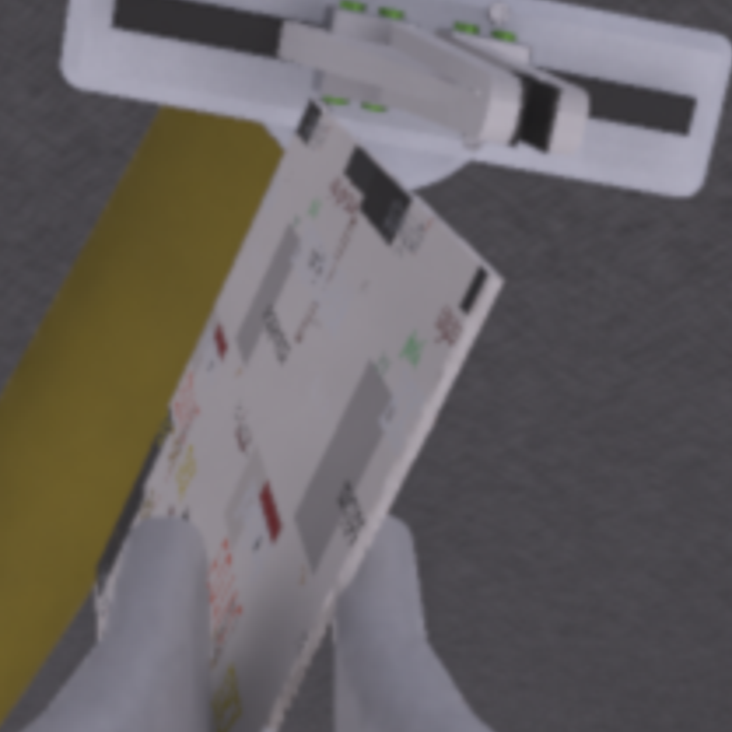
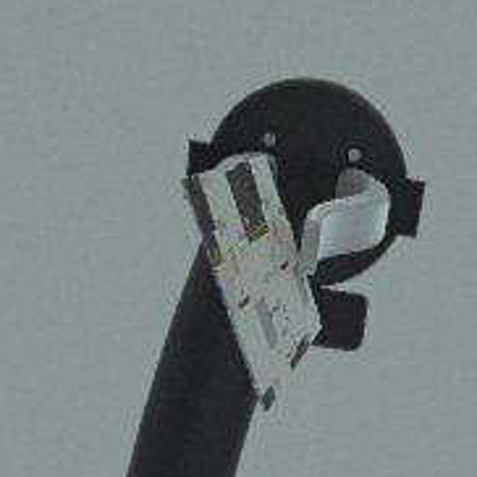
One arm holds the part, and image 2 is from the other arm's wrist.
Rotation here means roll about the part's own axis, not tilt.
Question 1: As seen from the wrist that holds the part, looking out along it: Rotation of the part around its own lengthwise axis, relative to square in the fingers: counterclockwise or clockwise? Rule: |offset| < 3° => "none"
clockwise
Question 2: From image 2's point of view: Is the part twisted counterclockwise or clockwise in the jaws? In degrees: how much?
counterclockwise, 26°
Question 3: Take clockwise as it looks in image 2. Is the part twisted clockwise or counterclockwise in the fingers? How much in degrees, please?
counterclockwise, 26°
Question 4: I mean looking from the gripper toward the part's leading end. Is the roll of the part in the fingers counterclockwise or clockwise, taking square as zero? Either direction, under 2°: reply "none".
clockwise
